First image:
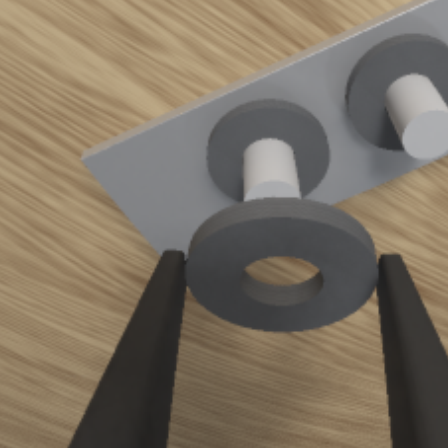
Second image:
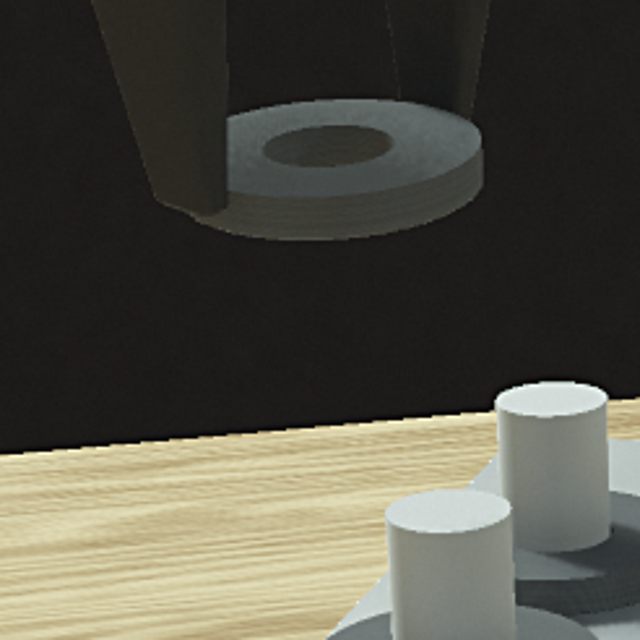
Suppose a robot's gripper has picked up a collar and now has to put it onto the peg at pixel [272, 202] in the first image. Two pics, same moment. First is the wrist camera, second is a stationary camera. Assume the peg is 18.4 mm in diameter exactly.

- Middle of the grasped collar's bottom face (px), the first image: (281, 261)
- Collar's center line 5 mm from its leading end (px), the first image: (281, 278)
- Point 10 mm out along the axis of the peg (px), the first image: (274, 223)
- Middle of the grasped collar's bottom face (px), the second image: (331, 187)
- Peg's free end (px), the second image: (447, 510)
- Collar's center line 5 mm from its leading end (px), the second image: (329, 154)
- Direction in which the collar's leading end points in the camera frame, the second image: [0.04, 0.89, 0.45]
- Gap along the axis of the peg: 45 mm
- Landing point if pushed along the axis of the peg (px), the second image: (350, 484)
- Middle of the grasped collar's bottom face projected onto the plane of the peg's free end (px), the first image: (270, 152)
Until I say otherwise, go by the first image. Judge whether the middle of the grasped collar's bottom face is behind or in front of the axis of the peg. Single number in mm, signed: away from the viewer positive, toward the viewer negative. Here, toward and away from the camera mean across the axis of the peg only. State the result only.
-20
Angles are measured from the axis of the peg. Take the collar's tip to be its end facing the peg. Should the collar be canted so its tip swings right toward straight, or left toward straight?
Left
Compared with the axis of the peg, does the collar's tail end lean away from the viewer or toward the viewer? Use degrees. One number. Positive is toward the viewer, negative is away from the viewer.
-4
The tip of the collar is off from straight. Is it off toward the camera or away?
toward
